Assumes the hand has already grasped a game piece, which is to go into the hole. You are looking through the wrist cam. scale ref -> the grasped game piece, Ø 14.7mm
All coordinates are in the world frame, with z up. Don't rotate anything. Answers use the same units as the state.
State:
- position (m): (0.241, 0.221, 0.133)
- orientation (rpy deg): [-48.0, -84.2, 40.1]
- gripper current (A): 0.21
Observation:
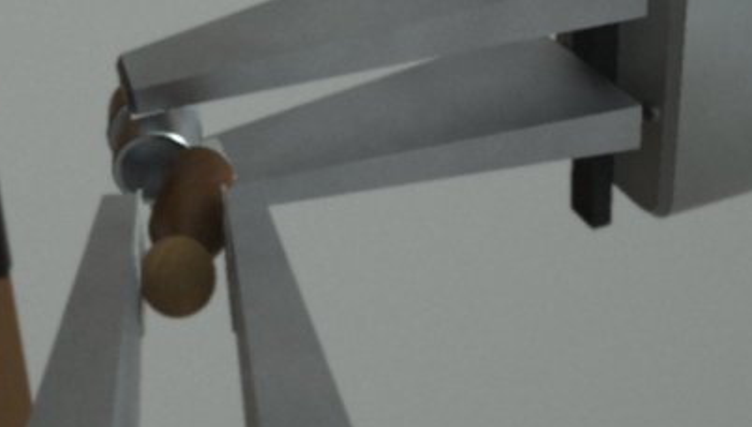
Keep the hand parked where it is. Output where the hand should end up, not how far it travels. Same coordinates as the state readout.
(0.241, 0.221, 0.133)
